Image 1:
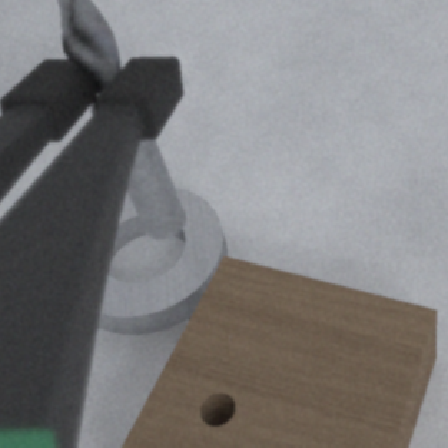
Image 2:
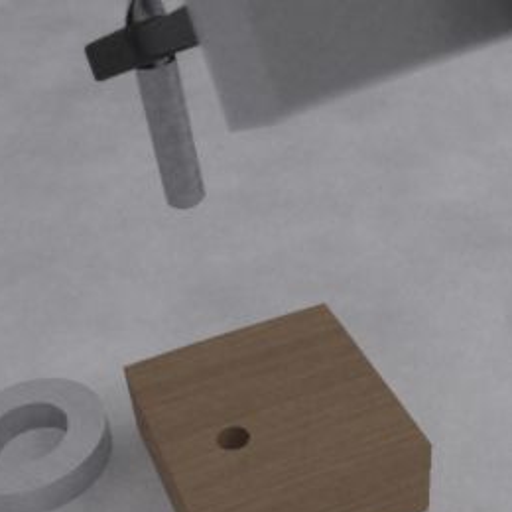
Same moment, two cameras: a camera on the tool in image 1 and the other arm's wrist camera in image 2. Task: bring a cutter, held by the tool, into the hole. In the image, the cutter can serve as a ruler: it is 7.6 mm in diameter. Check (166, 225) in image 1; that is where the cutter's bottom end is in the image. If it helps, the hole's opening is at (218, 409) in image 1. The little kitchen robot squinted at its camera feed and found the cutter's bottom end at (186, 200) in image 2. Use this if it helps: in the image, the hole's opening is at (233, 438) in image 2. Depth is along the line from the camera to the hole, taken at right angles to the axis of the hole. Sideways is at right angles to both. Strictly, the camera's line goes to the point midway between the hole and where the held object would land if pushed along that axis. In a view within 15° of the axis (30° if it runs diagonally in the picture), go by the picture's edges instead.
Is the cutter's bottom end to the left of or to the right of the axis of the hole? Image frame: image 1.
Right
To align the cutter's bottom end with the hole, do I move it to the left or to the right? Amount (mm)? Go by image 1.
2 mm left
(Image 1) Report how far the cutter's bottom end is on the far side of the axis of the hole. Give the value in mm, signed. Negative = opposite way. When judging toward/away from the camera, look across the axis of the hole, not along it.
+4
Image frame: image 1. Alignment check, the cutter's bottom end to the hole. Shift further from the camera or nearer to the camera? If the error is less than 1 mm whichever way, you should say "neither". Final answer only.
Nearer
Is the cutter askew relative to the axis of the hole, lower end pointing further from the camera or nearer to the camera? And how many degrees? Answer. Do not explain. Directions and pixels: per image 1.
3.2° nearer
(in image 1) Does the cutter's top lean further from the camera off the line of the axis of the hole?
Yes
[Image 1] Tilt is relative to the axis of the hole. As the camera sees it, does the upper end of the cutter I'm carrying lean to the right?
No
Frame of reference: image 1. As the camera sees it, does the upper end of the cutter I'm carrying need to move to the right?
Yes
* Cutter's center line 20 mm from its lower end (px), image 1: (134, 149)
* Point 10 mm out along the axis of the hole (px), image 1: (210, 387)
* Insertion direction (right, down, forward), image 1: [0.02, 0.72, 0.70]
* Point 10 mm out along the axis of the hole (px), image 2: (228, 406)
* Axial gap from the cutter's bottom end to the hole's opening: 61 mm
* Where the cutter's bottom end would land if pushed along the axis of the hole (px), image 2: (221, 428)
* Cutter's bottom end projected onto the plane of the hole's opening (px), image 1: (221, 390)
